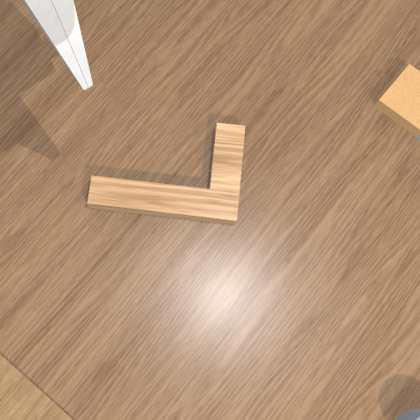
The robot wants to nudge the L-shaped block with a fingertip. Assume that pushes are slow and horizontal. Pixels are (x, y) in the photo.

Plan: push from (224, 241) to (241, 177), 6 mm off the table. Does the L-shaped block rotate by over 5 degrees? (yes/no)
yes
